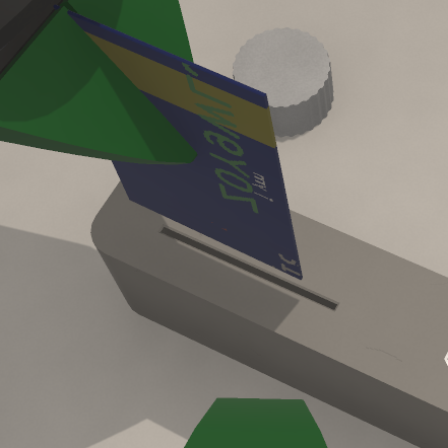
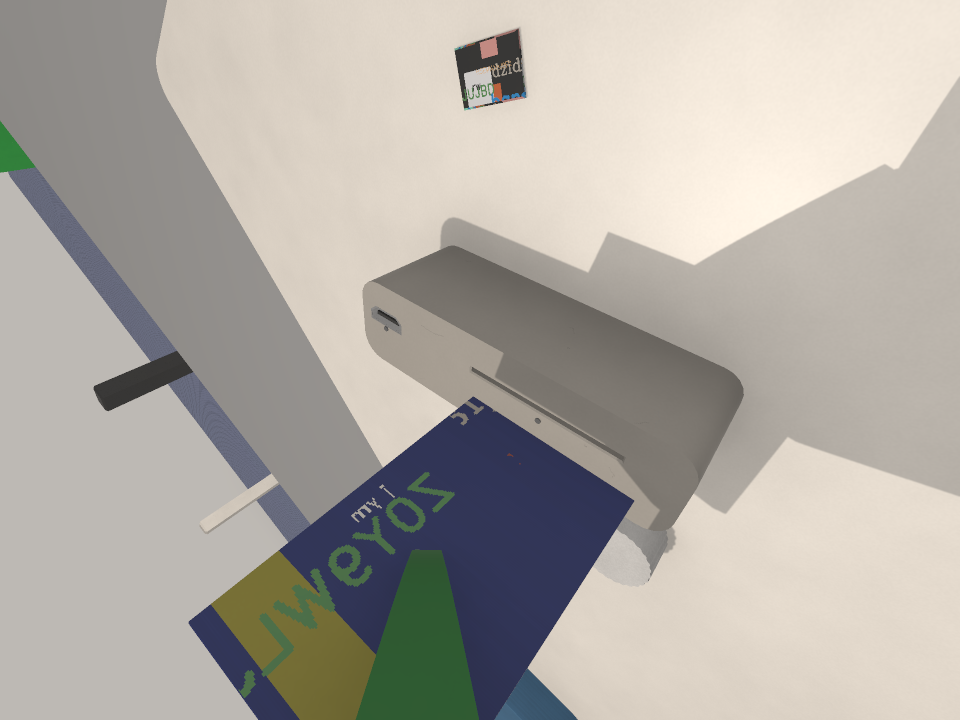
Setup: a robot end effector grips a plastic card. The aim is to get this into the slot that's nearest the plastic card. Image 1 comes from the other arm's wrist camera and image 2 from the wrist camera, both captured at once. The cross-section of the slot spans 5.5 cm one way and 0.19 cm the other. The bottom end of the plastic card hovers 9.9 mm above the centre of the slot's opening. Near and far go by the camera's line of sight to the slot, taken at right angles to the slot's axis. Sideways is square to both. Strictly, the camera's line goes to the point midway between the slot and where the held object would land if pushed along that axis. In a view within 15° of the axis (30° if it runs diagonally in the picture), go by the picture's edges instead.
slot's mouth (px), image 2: [540, 410]
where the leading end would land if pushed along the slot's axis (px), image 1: [219, 254]
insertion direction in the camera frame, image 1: [0.03, 0.50, 0.87]
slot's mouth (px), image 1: [246, 266]
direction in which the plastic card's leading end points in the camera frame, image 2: [0.62, -0.45, 0.64]
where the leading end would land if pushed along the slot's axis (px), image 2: [564, 425]
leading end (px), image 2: [546, 444]
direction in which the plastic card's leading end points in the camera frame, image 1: [0.02, 0.49, 0.87]
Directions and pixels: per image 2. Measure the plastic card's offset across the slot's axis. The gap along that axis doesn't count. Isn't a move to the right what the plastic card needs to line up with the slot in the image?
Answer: No
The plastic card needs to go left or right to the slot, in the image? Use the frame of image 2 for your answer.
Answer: Left
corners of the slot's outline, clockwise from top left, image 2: [472, 368], [621, 456], [620, 461], [471, 372]
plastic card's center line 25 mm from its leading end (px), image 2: [493, 501]
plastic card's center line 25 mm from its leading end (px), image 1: [198, 193]
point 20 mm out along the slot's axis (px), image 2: [501, 448]
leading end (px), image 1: [214, 238]
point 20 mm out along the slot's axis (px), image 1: [236, 233]
